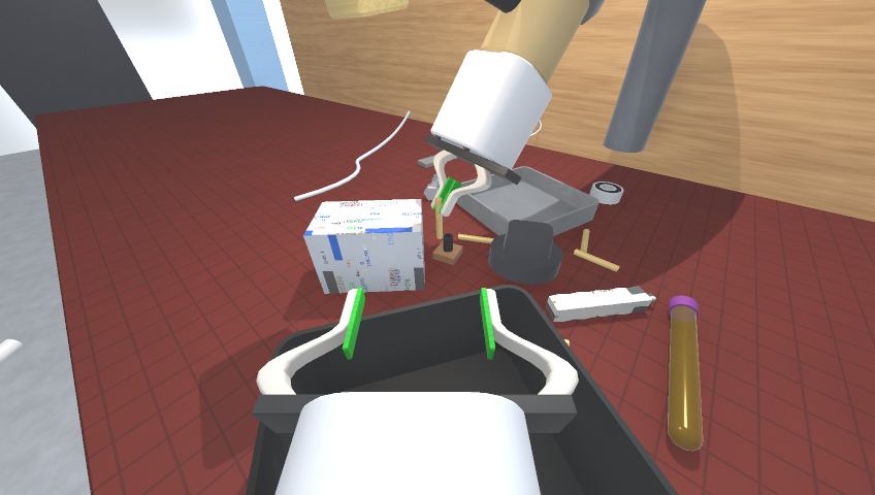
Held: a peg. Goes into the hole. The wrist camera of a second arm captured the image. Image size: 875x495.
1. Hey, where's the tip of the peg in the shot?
(439, 237)
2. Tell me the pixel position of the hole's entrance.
(448, 235)
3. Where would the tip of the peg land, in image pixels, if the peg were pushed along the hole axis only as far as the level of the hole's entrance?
(439, 239)
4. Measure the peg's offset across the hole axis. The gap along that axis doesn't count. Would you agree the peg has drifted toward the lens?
Yes
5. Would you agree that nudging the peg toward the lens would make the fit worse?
Yes
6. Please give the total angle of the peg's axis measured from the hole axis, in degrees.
2°
